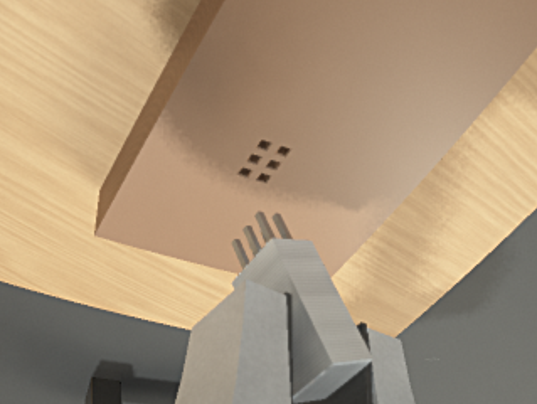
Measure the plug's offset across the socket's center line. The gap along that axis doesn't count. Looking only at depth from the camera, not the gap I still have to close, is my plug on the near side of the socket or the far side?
It's on the far side.
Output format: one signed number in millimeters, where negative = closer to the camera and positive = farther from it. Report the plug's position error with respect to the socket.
3.8
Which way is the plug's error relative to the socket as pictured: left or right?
Left
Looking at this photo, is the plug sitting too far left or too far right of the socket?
It's sitting too far left.
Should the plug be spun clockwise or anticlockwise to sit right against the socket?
anticlockwise
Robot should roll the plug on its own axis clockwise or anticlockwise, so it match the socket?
anticlockwise
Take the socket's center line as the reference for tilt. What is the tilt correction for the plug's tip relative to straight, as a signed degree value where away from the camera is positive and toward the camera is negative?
+7°
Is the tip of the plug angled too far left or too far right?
Too far left
